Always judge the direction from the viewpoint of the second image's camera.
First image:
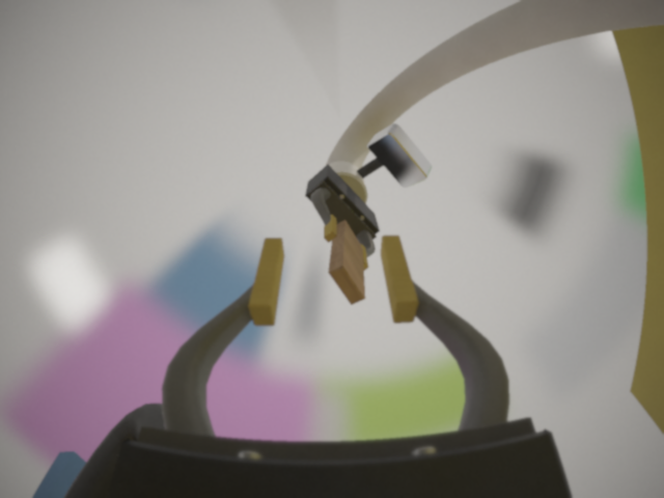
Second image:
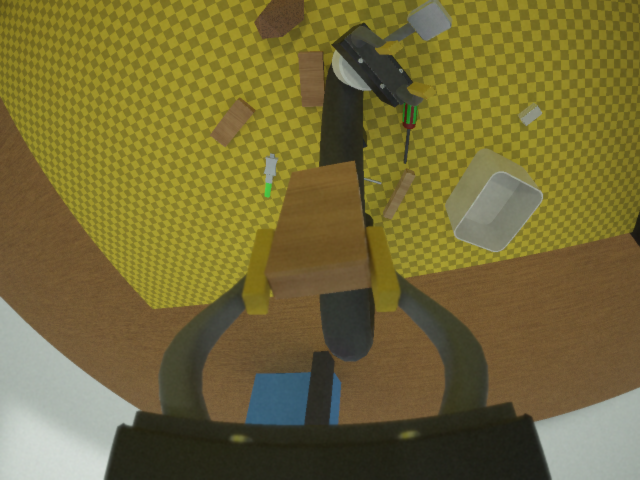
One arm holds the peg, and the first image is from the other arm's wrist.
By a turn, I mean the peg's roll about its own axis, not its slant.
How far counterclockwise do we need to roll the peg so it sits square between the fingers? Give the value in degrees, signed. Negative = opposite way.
-12

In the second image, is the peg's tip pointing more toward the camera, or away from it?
away

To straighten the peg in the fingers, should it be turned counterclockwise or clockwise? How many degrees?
clockwise, 12°
